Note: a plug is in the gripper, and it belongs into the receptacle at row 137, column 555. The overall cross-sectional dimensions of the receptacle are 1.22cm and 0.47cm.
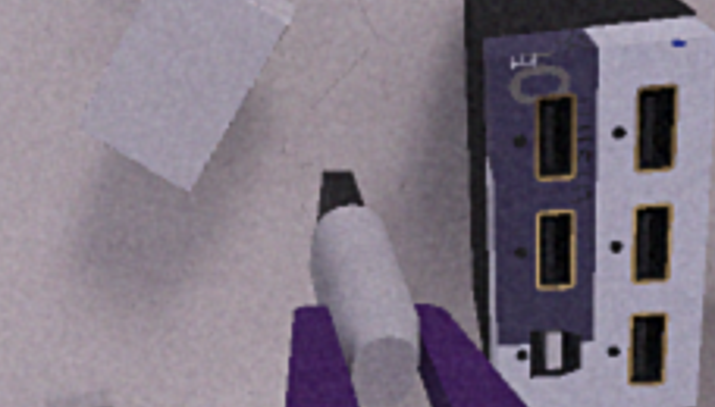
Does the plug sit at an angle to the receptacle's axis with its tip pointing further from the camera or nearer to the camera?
Nearer

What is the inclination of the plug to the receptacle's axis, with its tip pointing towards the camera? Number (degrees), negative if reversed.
13

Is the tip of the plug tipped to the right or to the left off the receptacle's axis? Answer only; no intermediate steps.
Left

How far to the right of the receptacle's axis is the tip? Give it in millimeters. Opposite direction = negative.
-33.1

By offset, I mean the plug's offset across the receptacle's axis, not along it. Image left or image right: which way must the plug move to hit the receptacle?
Image right

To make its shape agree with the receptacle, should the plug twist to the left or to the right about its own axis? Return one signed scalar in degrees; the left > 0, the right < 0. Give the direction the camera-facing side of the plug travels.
10

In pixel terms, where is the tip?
(333, 205)

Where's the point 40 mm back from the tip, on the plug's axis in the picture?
(383, 372)

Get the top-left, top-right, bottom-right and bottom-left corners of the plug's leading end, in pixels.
(322, 169), (352, 169), (344, 239), (314, 239)

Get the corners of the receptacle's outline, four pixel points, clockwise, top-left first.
(539, 99), (572, 96), (571, 175), (539, 177)

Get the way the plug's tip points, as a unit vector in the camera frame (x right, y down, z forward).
[-0.02, -0.59, 0.81]

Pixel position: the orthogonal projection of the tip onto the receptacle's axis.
(568, 164)

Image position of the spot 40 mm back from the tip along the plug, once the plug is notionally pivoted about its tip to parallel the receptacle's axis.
(318, 318)
